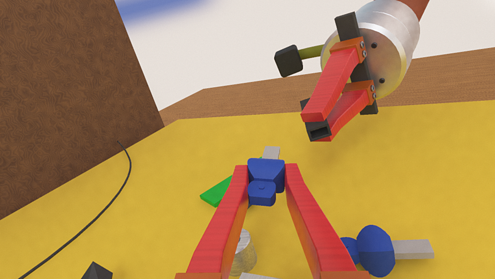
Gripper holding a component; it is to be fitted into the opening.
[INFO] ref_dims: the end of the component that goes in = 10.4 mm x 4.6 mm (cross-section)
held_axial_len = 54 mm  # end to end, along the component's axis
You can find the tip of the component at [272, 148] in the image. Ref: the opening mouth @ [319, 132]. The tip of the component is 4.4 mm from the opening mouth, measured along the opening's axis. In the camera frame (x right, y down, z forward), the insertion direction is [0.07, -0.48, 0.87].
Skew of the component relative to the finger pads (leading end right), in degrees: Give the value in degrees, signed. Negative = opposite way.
10

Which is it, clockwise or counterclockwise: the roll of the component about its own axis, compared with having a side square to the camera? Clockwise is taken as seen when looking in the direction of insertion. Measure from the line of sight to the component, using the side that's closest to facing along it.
Counterclockwise

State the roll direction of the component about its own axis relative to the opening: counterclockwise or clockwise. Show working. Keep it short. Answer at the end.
Across its leading end, its midline runs from [265, 148] to [279, 149]
Matched to the opening, that would run from [266, 150] to [279, 147]
So it's rolled about 19° clockwise
=> Clockwise

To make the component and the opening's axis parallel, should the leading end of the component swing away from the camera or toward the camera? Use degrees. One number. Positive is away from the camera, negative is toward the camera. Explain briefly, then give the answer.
Leading end at [272, 148]
50 mm back along its center line: [261, 196]
If it were straight, that would be at [273, 194]
The difference has a component of 1.0 px away from the camera
At about 1.42 px/mm, that's 1.0 / 1.42 = 0.7 mm
Its rear end leans asin(0.7 / 50) = 1° that way, so its leading end points toward the camera
=> 1

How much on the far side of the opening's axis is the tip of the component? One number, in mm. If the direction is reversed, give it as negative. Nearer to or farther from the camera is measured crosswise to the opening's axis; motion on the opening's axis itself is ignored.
4.8

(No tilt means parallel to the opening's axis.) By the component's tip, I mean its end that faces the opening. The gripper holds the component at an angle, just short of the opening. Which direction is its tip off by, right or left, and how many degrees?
Right, 8 degrees
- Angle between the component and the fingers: 10°
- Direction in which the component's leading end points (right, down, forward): [0.20, -0.51, 0.84]
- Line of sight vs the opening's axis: 29°
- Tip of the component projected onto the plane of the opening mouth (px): [272, 145]
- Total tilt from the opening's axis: 8°
